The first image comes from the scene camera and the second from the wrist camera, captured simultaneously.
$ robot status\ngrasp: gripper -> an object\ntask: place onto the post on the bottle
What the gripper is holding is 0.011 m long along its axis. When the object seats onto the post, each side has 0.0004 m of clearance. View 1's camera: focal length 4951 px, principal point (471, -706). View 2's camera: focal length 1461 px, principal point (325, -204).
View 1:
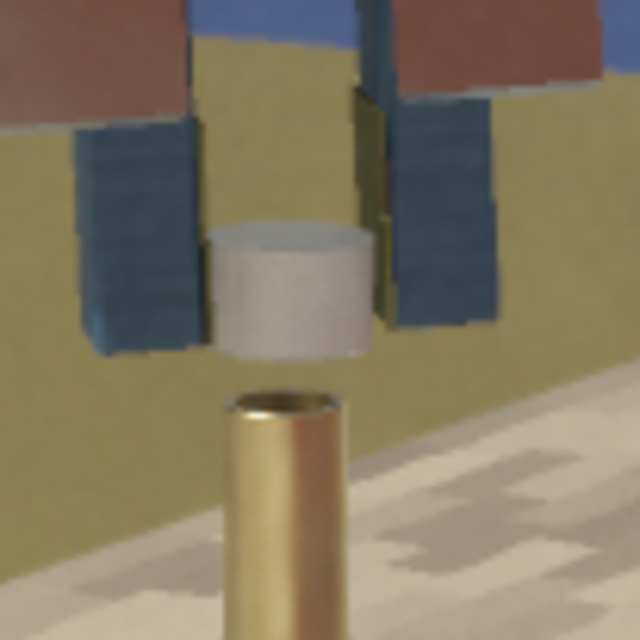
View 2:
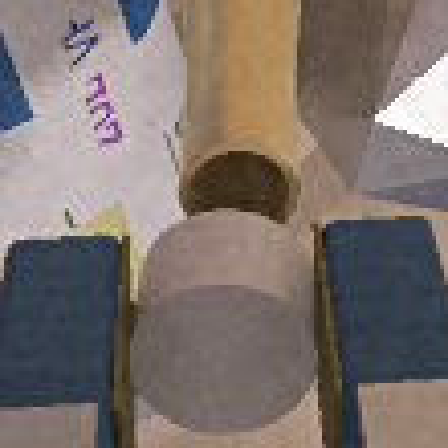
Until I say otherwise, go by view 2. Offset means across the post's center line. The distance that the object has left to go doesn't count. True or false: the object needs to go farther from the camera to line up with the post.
False
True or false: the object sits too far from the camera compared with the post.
True
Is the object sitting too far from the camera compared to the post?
Yes
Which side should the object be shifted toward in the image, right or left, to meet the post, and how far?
Right, 1 mm
